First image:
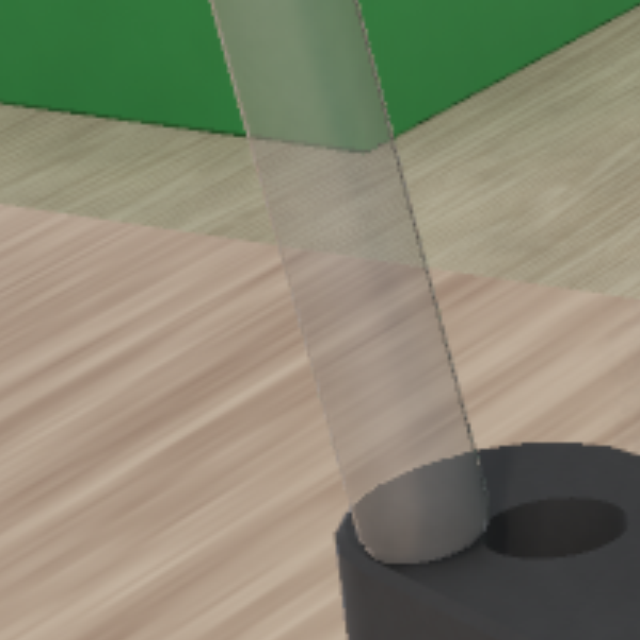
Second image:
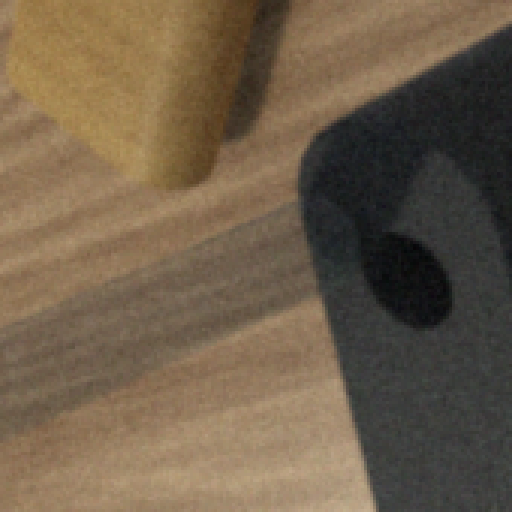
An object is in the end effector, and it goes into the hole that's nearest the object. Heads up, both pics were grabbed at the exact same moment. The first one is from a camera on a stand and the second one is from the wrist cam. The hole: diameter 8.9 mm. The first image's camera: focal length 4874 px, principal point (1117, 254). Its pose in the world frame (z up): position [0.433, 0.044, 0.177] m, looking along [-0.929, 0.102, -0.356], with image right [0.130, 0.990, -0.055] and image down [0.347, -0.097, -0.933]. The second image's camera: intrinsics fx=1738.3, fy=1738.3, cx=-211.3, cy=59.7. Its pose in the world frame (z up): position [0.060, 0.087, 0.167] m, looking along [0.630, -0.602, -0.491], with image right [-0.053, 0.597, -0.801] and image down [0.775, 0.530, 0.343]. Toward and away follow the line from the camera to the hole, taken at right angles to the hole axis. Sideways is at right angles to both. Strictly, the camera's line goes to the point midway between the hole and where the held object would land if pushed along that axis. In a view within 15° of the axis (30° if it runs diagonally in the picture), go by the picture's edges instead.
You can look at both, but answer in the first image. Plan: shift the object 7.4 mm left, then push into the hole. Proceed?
Not yet. That move goes the wrong way. Tilt the object's back end 7.5° right, pivoting on its tip. Move the object 7.4 mm right. Then push it straight in.
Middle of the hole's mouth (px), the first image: (554, 527)
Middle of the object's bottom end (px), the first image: (428, 534)
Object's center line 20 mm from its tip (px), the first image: (346, 232)
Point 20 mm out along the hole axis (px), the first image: (521, 215)
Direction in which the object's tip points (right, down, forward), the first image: [0.18, 0.90, 0.40]
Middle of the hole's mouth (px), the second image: (407, 281)
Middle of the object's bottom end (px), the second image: (331, 236)
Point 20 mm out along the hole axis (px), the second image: (247, 384)
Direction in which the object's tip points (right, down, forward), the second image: [0.87, -0.30, 0.38]
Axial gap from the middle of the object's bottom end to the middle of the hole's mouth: 0.6 mm
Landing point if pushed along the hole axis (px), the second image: (335, 233)
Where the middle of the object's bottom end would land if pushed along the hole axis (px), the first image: (429, 544)

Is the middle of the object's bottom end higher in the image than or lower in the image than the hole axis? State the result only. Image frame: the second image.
Higher

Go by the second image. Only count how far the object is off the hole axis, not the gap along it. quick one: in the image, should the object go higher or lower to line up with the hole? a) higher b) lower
b

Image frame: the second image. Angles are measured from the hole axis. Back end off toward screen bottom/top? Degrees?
Toward screen top, 5.8°
